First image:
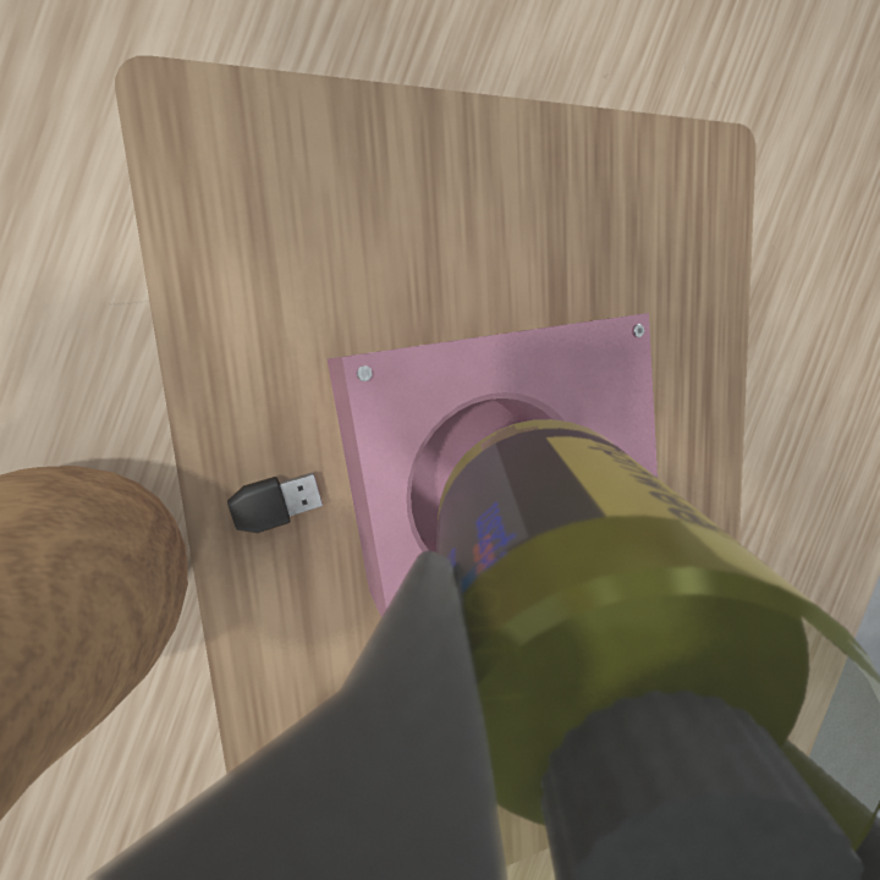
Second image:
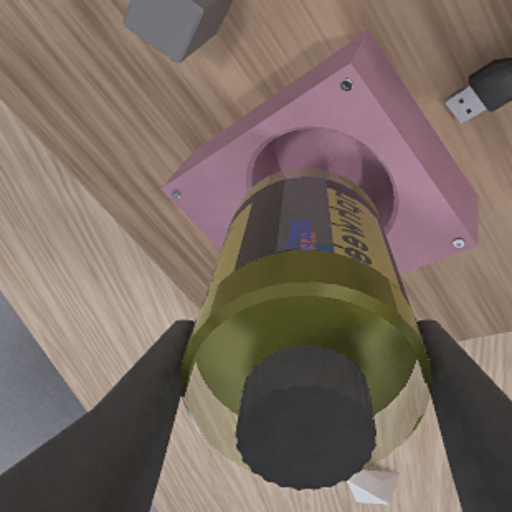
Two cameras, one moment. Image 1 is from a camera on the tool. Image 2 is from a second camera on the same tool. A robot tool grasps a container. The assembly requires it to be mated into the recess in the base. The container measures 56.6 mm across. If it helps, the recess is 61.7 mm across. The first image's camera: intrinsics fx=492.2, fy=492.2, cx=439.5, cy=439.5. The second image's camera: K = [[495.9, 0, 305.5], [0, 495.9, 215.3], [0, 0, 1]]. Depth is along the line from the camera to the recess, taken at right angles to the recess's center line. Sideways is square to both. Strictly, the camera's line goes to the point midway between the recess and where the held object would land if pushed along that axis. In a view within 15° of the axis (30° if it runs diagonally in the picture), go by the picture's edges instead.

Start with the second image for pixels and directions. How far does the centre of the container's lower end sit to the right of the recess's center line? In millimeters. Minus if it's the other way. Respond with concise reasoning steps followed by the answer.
Leading end at (306, 238), recess at (319, 197)
Gap along the axis ≈ 28.5 mm
Pushed straight in, it lands at (324, 195)
Its miss has a component of 3.3 px to the right
Scale that way ≈ 2.4 px/mm
Offset = 3.3 / 2.4 = 1.4 mm
Answer: +1.4

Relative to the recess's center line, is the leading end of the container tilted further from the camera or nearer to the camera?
Further

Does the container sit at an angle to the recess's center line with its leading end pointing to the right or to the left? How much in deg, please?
Left, 9°

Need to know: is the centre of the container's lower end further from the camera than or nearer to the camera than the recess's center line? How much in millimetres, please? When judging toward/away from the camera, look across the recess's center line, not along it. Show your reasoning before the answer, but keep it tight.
The second image: leading end at (306, 238), recess at (319, 197)
The first image: leading end at (539, 517), recess at (501, 491)
Let g be the gap along the axis, d the offset away from the second image's camera, and s the offset to the right in the second image
s ≈ 1.4 mm
In the second image it looks 16.1 mm out along the axis: 0.62 g + 0.79 d = 16.1
In the first image it looks 1.4 mm across the axis (down is positive): -0.95 d - 0.3 s = 1.4
Solving: g = 28.4 mm, d = -1.9 mm
Answer: Nearer, 1.9 mm
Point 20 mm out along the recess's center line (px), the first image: (531, 507)
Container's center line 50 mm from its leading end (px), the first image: (589, 629)
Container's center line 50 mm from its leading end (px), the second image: (306, 316)
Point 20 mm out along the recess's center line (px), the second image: (307, 226)
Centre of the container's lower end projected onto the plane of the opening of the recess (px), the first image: (494, 492)

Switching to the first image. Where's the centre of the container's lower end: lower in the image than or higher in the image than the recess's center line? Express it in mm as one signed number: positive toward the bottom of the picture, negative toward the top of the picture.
+1.5

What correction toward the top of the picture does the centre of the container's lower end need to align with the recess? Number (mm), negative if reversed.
+1.5
